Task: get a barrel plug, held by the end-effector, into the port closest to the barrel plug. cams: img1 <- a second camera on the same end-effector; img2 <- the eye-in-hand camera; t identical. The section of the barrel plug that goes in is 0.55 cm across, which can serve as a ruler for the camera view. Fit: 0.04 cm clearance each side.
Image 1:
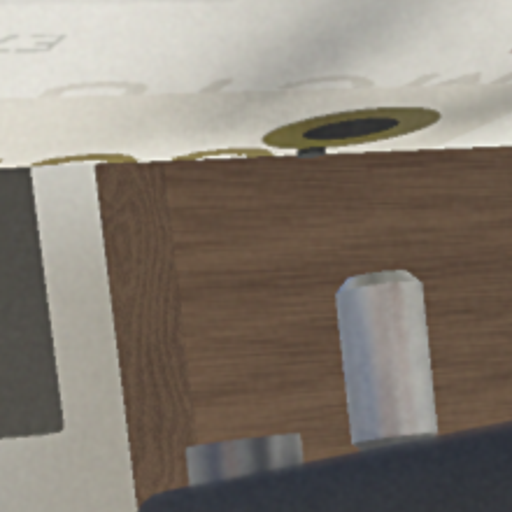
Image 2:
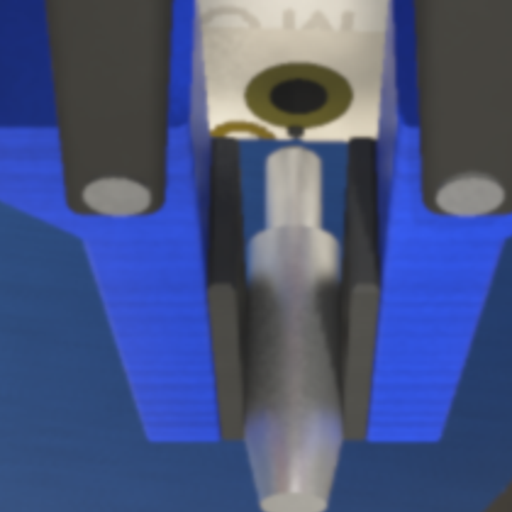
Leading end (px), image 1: (377, 275)
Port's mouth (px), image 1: (351, 128)
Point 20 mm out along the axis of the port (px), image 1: (385, 443)
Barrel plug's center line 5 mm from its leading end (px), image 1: (385, 355)
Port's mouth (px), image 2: (298, 96)
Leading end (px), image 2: (293, 157)
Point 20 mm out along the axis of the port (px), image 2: (298, 258)
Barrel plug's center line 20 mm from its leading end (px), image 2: (293, 331)
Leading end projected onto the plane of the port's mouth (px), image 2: (293, 81)
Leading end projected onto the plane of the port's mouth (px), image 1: (360, 119)

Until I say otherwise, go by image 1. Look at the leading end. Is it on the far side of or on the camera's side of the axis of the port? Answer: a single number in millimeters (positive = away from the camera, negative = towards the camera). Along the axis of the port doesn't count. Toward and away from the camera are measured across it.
-2.6

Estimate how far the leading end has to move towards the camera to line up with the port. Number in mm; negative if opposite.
-2.6
